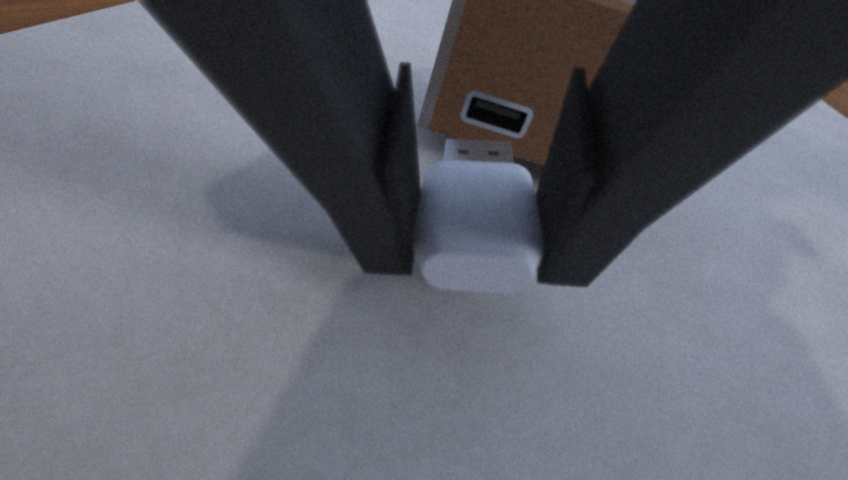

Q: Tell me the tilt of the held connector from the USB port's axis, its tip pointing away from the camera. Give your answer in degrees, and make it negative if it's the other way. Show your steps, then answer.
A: Tip at [477, 150]
30 mm back along its center line: [476, 243]
If it were straight, that would be at [470, 249]
The difference has a component of 5.6 px nearer to the camera
At about 5.78 px/mm, that's 5.6 / 5.78 = 1.0 mm
Its tail end leans asin(1.0 / 30) = 2° that way, so its tip points further from the camera
Answer: 2

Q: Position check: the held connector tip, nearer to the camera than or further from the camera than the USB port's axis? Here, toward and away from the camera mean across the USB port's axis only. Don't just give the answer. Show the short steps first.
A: Tip at [477, 150], USB port at [496, 115]
Gap along the axis ≈ 15.6 mm
Pushed straight in, it lands at [479, 117]
Its miss has a component of 2.8 px further from the camera
Scale that way ≈ 4.49 px/mm
Offset = 2.8 / 4.49 = 0.6 mm
Answer: Further

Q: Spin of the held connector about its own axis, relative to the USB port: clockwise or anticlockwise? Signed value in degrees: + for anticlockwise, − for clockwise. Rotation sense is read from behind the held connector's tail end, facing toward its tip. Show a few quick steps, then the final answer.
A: Across its tip, its midline runs from [445, 149] to [509, 152]
Matched to the USB port, that would run from [447, 141] to [507, 160]
So it's rolled about 15° anticlockwise
Answer: 15
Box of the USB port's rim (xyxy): [465, 95, 528, 133]
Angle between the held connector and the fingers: 64°
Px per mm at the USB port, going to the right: 4.8
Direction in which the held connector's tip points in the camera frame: [0.09, -0.57, 0.81]
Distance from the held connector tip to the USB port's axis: 3.6 mm
